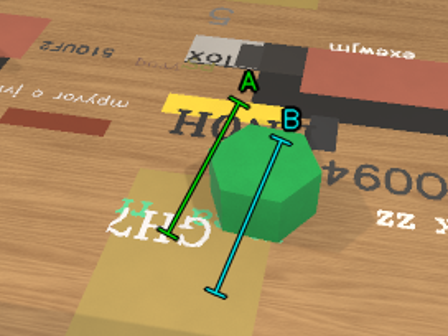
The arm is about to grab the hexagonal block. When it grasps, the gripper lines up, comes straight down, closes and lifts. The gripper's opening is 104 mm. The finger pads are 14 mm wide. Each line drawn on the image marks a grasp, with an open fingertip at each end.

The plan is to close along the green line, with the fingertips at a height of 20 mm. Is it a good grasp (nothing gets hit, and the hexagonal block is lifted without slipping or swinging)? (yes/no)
no
